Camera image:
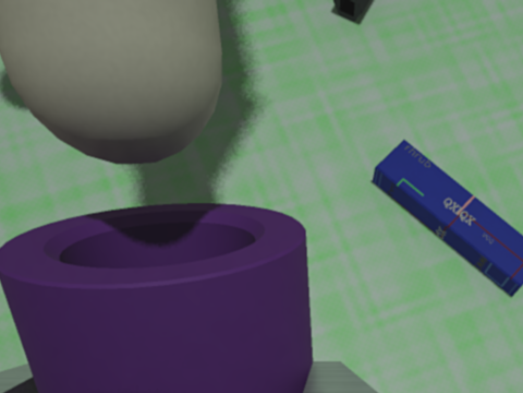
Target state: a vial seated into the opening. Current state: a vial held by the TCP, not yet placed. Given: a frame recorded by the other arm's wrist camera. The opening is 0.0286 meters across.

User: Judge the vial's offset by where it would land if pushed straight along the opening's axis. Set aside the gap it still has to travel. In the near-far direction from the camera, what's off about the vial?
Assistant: It's too far from the camera.
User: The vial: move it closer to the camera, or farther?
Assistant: Closer
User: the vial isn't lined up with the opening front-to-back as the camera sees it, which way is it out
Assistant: back, away from the camera
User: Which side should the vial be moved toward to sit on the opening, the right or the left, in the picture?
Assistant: right
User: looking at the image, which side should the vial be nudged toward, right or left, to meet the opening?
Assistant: right
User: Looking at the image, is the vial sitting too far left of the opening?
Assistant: Yes
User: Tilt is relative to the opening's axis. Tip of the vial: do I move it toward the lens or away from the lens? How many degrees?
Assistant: Away from the lens, 6°
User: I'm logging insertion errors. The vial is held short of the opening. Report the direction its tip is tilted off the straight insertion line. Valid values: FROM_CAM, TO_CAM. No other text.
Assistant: TO_CAM
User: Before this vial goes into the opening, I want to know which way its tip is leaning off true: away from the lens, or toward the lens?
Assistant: Toward the lens
